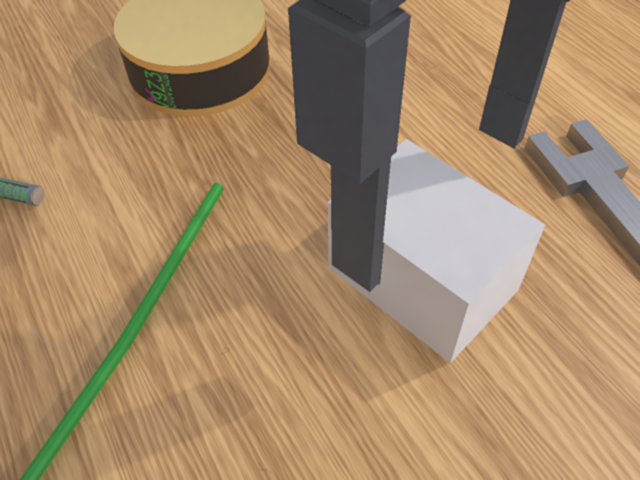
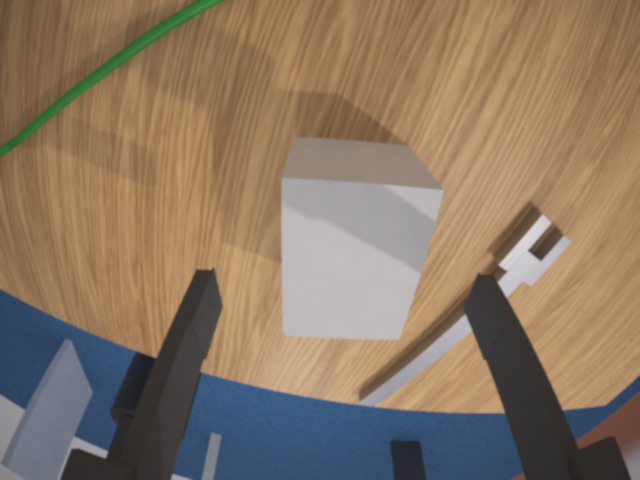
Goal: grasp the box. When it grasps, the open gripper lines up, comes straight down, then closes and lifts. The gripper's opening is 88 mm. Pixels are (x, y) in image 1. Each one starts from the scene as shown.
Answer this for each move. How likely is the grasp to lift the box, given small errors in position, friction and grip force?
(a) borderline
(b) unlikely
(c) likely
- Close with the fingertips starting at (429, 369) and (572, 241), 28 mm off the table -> a
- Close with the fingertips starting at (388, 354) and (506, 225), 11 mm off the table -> c
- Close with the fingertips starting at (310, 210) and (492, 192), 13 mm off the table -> b
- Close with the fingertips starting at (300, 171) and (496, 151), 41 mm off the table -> b
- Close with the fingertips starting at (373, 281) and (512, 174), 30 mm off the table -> c
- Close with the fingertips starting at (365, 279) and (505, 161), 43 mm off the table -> c
